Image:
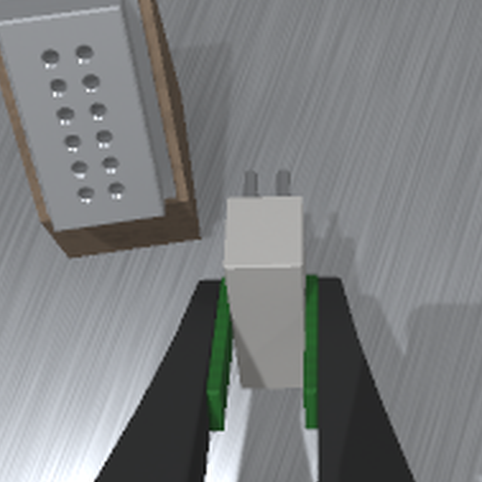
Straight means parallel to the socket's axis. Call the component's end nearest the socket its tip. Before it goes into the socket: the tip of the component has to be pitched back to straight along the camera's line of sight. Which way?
Away from the lens

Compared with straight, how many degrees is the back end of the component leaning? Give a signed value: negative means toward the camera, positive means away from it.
+12°

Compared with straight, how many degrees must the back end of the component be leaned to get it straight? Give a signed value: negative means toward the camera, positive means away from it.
-12°

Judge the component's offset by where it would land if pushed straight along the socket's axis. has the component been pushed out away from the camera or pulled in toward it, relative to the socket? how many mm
pushed out away from the camera, 15.5 mm

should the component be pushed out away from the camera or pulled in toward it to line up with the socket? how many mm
pulled in toward the camera, 15.5 mm

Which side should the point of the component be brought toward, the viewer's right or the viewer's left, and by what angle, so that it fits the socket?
The viewer's left, 7°

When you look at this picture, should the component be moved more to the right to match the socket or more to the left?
left

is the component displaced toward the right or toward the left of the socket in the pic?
toward the right

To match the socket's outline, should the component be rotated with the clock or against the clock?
against

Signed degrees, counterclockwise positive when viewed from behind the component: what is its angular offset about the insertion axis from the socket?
-2

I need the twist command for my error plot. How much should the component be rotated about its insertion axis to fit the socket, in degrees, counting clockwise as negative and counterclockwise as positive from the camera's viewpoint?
2°
